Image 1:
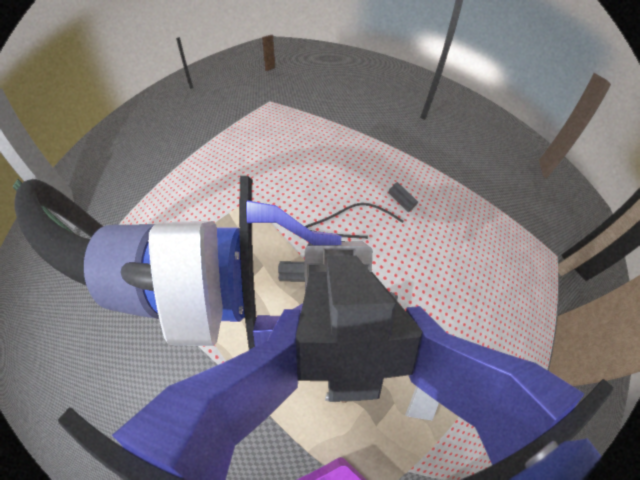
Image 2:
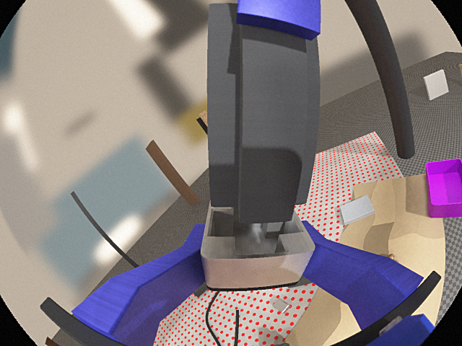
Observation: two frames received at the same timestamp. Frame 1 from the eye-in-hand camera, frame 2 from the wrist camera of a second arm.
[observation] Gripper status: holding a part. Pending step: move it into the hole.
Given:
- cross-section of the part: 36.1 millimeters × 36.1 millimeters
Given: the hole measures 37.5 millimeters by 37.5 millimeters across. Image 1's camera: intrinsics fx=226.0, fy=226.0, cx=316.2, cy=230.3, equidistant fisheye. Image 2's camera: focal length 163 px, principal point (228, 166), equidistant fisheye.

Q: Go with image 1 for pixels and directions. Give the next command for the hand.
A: It's lined up and straight, so guide it straight in.
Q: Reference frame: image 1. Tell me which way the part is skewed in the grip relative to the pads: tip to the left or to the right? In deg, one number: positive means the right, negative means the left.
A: 0
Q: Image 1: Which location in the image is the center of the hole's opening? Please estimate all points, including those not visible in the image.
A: (338, 279)
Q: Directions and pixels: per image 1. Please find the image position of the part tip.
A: (340, 285)
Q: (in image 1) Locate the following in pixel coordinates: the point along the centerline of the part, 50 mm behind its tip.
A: (351, 325)
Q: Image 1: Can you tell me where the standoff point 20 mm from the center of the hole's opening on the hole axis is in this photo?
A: (341, 289)
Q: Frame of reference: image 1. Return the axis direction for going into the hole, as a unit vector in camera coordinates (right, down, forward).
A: [0.02, -0.07, 1.00]
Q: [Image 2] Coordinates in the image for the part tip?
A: (257, 197)
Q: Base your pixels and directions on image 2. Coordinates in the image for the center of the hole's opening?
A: (254, 220)
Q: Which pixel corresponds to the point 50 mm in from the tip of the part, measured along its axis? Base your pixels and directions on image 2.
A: (262, 67)
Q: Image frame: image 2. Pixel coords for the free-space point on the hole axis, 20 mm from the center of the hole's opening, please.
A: (258, 179)
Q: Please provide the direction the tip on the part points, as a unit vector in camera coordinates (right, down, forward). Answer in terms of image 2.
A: [0.00, 0.95, 0.32]
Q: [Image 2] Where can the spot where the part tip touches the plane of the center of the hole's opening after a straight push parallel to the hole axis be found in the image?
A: (255, 219)
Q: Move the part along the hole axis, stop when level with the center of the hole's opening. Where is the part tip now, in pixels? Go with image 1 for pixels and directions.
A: (339, 279)
